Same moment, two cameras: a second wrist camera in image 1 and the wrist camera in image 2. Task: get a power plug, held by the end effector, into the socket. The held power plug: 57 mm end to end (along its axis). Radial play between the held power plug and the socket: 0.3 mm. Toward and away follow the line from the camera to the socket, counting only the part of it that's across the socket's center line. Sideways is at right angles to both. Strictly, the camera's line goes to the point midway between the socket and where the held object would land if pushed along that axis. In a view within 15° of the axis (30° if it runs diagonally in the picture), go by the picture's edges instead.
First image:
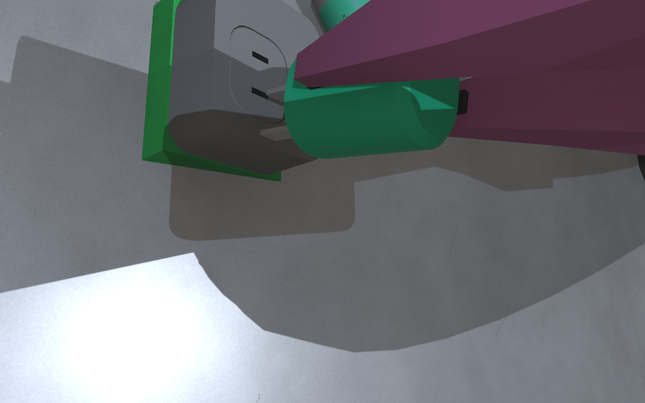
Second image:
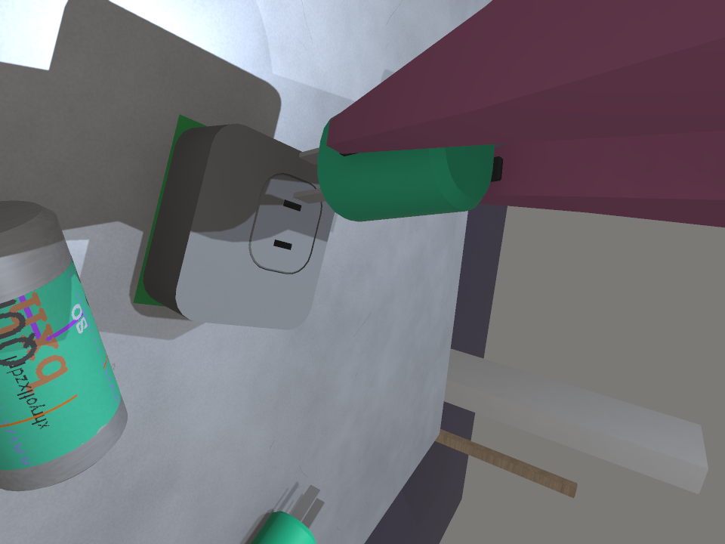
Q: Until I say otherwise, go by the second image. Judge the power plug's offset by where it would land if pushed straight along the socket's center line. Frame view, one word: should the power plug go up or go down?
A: down

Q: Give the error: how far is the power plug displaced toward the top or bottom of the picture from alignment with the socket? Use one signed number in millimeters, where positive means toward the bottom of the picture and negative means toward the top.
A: -14.8 mm

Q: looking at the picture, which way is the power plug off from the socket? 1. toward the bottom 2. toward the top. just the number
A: 2

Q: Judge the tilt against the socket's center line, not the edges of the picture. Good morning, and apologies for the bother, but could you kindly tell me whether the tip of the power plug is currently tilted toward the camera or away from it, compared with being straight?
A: Toward

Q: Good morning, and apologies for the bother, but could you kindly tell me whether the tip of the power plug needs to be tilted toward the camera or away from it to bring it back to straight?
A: Away

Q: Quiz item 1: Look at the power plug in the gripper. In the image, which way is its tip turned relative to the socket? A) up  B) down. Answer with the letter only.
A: B

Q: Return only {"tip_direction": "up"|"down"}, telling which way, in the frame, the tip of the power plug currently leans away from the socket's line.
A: {"tip_direction": "down"}

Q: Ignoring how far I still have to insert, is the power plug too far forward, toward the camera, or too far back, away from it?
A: It's too far back.

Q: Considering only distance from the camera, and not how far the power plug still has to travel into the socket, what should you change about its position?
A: Move it closer to the camera

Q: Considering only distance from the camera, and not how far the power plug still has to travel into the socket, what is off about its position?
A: It is too far from the camera
